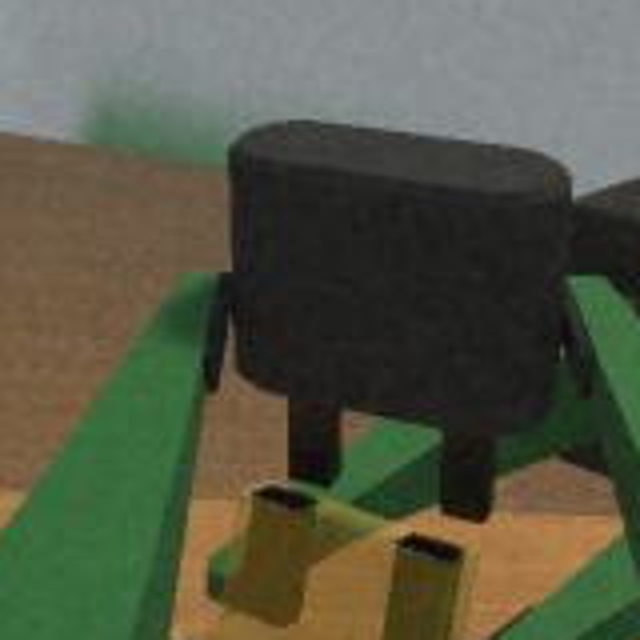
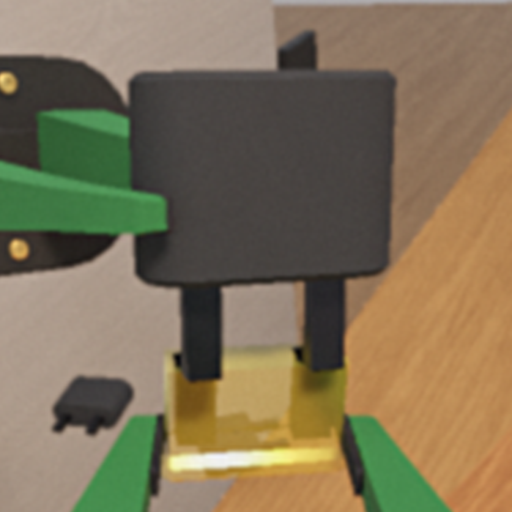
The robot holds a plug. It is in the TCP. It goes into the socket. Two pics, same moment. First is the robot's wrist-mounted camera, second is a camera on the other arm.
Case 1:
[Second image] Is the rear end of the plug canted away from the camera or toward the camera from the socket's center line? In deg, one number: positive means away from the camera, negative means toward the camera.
15.7
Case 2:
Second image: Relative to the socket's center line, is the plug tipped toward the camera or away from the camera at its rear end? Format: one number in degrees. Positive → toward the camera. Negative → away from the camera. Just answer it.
-15.7
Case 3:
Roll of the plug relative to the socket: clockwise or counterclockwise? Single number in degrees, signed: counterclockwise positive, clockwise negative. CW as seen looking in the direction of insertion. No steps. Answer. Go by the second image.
8.4
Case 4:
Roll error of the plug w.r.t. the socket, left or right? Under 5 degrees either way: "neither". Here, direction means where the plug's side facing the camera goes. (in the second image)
Right
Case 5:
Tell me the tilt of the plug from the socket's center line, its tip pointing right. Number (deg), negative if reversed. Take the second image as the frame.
2.9
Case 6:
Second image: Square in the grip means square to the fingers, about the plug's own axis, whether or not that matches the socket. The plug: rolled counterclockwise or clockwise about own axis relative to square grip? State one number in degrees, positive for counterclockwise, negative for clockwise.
-22.2
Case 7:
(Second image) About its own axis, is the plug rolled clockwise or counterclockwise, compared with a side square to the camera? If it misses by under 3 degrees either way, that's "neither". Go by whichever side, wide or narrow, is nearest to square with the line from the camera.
Counterclockwise
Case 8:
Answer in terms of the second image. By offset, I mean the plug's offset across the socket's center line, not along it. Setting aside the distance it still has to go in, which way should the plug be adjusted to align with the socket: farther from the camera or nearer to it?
Farther
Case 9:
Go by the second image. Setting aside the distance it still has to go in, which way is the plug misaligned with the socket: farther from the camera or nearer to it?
Nearer
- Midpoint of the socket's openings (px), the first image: [356, 521]
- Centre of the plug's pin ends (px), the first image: [388, 496]
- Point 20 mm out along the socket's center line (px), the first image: [379, 374]
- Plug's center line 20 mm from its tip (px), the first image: [391, 366]
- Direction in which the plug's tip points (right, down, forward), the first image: [0.00, 0.92, 0.39]
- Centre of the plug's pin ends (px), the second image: [264, 374]
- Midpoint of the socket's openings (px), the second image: [256, 356]
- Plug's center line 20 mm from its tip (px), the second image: [264, 258]
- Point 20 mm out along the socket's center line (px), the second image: [261, 254]
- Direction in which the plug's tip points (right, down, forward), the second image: [0.01, 0.96, 0.28]
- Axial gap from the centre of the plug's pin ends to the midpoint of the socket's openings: 1 mm
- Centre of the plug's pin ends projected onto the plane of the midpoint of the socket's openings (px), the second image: [263, 381]
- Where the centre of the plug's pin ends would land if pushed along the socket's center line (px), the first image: [387, 506]
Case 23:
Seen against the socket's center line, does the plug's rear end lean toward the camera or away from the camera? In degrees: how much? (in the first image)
Toward, 14.5 degrees
